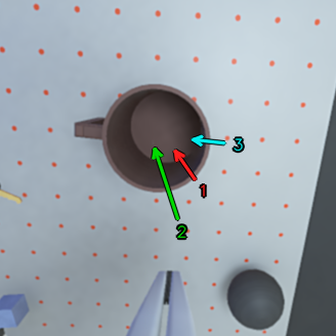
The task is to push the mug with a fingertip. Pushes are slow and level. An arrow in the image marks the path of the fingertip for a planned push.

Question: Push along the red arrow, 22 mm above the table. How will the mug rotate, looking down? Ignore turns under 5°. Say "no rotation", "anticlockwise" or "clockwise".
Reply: no rotation
